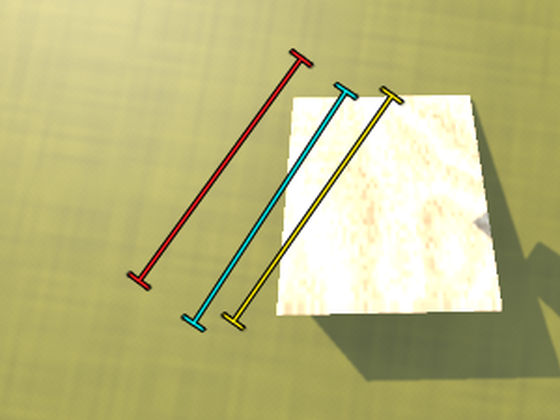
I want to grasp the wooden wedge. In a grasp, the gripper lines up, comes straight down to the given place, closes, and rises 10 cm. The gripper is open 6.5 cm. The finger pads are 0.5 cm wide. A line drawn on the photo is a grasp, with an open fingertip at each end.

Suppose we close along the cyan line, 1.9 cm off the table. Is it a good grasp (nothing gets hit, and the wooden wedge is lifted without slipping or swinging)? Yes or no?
No
